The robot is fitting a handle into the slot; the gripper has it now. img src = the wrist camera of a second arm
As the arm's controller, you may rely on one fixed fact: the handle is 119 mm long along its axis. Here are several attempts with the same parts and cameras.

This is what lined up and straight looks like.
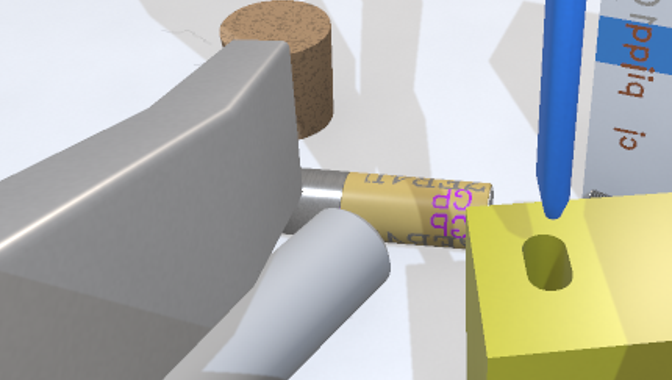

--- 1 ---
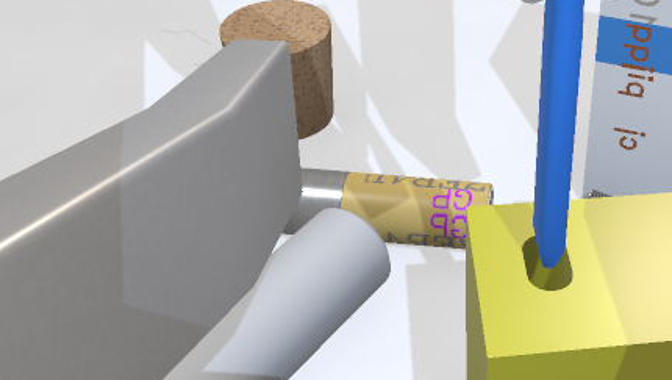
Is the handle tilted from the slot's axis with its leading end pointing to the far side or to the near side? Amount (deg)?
0°
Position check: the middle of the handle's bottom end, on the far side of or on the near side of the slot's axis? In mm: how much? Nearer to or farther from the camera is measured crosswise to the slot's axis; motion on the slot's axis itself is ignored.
0 mm
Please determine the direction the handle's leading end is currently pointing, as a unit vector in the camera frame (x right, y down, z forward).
[-0.05, 0.79, 0.61]

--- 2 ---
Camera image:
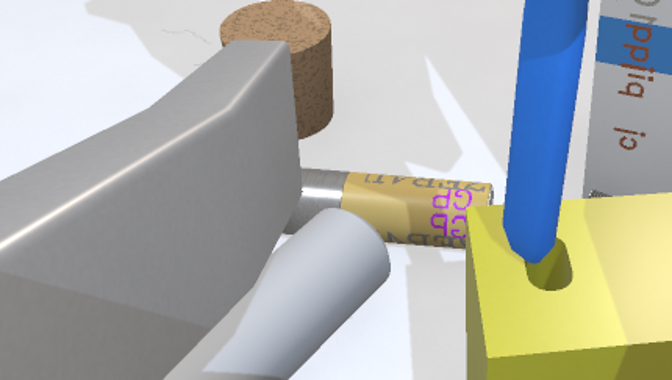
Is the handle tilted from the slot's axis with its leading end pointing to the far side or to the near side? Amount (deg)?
0°
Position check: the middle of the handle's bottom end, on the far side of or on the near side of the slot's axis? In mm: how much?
0 mm
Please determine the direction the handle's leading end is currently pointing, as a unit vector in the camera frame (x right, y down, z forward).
[-0.10, 0.78, 0.61]

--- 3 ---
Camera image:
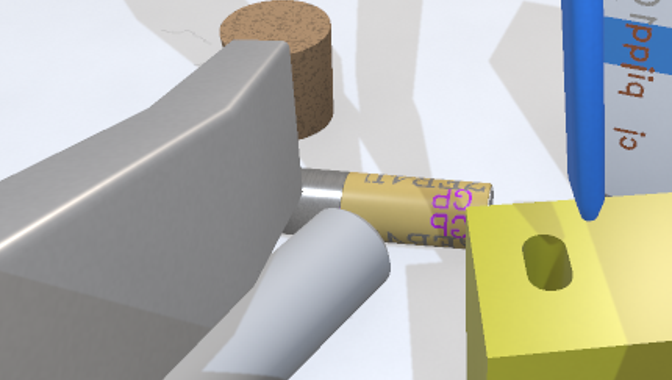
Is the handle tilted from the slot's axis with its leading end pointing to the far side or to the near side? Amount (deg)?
0°
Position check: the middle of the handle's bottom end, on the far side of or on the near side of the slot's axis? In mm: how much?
1 mm to the near side
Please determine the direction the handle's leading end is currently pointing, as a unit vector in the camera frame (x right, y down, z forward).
[0.04, 0.80, 0.60]

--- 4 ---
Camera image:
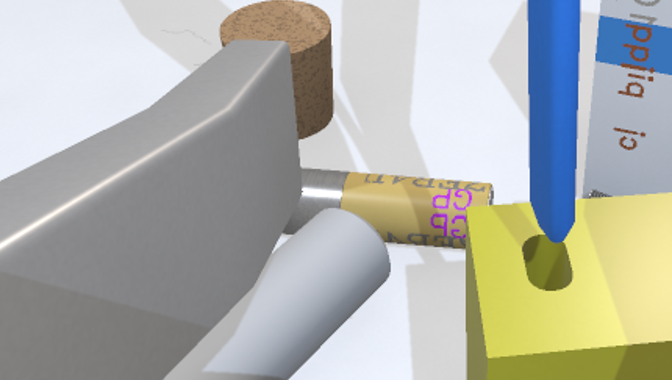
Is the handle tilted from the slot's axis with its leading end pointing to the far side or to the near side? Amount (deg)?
0°
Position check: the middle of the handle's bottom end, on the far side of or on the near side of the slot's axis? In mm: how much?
1 mm to the near side
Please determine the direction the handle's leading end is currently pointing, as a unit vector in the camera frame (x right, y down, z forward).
[0.00, 0.80, 0.61]

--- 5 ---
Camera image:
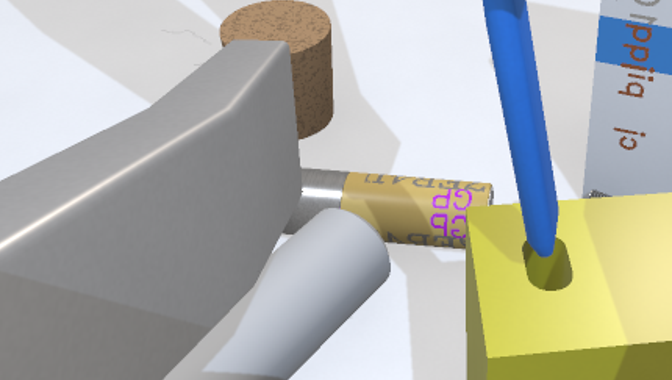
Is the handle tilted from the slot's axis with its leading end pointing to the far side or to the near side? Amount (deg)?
3° to the far side
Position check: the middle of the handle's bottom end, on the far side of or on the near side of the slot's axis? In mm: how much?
2 mm to the near side
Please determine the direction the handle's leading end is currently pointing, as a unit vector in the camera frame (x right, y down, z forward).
[0.12, 0.76, 0.64]
